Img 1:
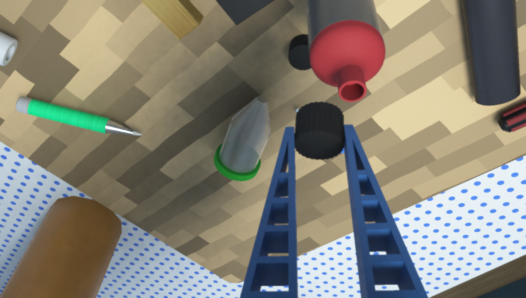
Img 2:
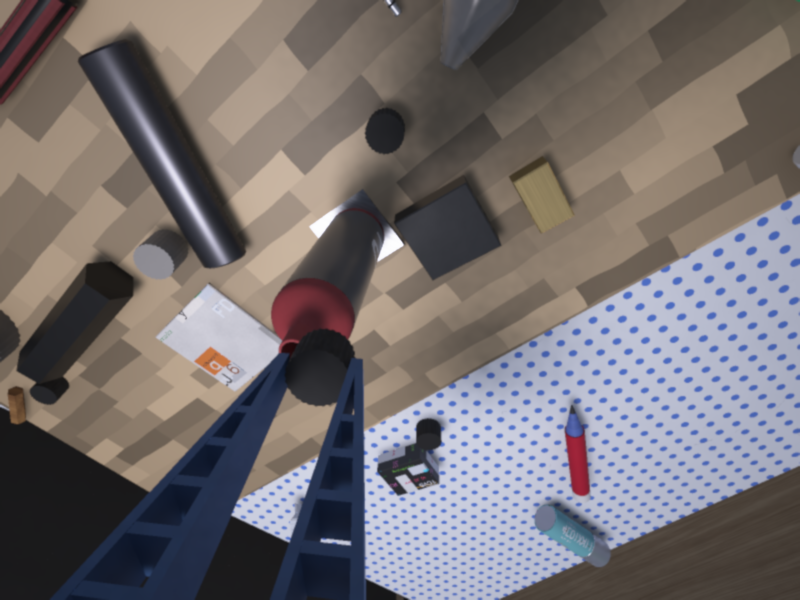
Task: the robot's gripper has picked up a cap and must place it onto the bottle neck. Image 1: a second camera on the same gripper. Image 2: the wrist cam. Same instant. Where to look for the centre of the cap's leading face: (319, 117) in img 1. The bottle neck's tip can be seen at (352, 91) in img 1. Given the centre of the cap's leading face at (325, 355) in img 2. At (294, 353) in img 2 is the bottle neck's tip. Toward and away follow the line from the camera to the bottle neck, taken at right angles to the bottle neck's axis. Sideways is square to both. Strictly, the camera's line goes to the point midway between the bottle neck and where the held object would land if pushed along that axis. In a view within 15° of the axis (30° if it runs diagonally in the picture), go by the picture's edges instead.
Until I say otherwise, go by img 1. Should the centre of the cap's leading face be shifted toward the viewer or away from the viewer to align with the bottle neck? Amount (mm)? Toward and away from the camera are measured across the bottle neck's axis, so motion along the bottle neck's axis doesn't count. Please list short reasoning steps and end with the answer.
Img 1: leading end at (319, 117), bottle neck at (352, 91)
Img 2: leading end at (325, 355), bottle neck at (294, 353)
Let g be the gap along the axis, d the offset away from img 1's camera, and s the offset to the right in img 1
s ≈ -12.9 mm
In img 1 it looks 7.1 mm out along the axis: 0.66 g + 0.75 d + 0.04 s = 7.1
In img 2 it looks -3.5 mm out along the axis: 0.63 g - 0.64 d + 0.44 s = -3.5
Solving: g = 7.3 mm, d = 3.8 mm
=> toward, 3.8 mm

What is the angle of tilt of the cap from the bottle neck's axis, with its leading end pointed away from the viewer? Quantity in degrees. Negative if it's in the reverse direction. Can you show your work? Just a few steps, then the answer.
If it were straight, the cap would be seen about 44° from end-on
It's seen about 51° from end-on
Its tail end leans 51 - 44 = 7° away from the viewer, so its leading end points toward the viewer
=> -7

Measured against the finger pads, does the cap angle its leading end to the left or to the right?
right

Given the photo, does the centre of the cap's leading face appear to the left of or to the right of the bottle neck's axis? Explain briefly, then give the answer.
Leading end at (319, 117), bottle neck at (352, 91)
Gap along the axis ≈ 7.3 mm
Pushed straight on, it lands at (318, 104)
Its miss has a component of 34.9 px to the left
Scale that way ≈ 2.71 px/mm
Offset = 34.9 / 2.71 = 12.9 mm
=> left

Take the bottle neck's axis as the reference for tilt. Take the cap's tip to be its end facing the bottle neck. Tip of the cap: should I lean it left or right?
Left.

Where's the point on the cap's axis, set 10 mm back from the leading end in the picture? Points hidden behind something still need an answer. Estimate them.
(319, 139)

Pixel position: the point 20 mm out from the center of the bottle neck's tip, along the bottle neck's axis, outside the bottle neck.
(358, 130)

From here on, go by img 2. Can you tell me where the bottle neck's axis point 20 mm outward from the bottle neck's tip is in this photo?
(272, 394)

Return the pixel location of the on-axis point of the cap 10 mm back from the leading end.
(319, 372)

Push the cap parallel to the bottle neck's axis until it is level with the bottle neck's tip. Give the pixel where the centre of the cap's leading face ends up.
(331, 341)

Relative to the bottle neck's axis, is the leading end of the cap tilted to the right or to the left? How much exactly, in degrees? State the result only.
left, 1 deg

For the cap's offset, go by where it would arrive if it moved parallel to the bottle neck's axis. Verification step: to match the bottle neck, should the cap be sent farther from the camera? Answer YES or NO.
YES

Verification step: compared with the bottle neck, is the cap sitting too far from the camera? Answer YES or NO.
NO
